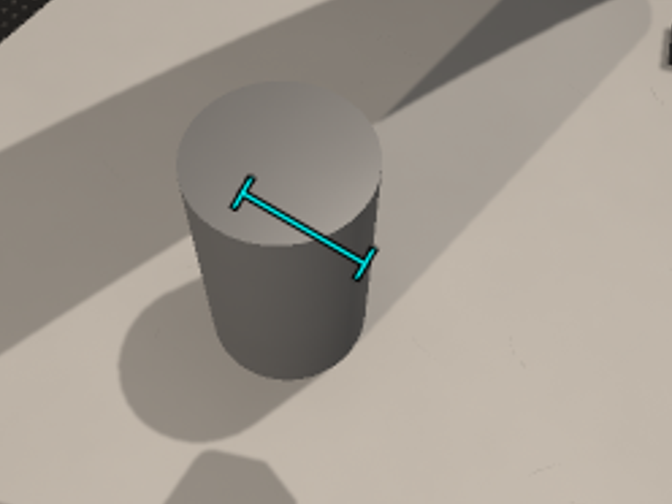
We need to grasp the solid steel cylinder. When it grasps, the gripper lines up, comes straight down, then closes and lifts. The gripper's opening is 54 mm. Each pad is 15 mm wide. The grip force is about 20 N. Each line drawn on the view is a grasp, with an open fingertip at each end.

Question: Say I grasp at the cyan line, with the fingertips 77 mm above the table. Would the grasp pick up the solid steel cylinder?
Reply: No
